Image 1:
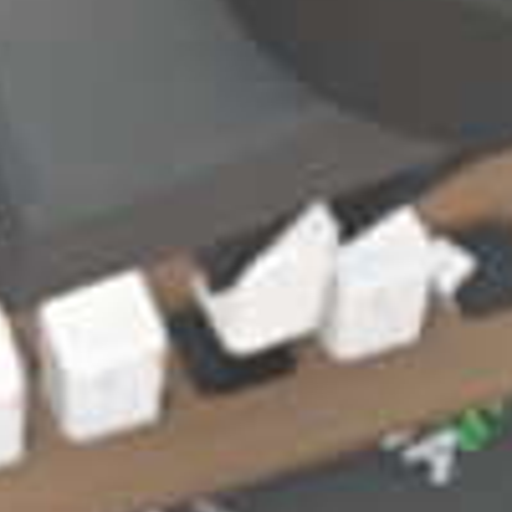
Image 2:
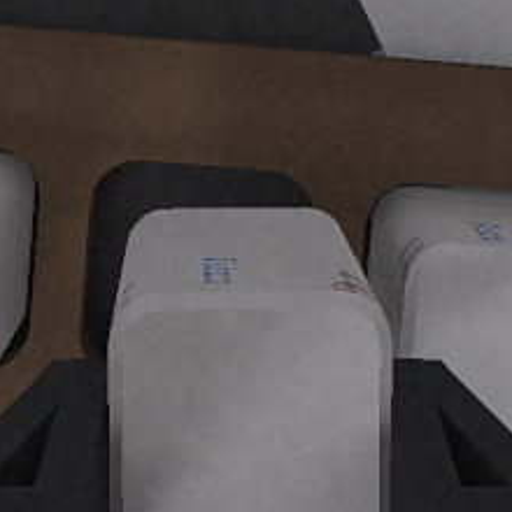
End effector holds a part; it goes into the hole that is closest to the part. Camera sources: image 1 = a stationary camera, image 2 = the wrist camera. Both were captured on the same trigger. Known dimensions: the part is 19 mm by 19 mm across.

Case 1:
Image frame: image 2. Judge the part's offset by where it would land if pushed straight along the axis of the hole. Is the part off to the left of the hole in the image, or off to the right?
It's off to the right.
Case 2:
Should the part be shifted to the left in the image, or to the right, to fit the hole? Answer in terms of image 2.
It should be shifted to the left.
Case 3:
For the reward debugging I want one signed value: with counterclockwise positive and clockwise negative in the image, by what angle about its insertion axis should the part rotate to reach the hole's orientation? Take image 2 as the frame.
-5°
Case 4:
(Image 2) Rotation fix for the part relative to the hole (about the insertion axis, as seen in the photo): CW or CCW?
CW
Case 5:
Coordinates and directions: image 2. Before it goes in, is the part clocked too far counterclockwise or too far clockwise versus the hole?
counterclockwise
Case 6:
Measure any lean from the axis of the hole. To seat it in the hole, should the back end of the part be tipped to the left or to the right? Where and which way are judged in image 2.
left
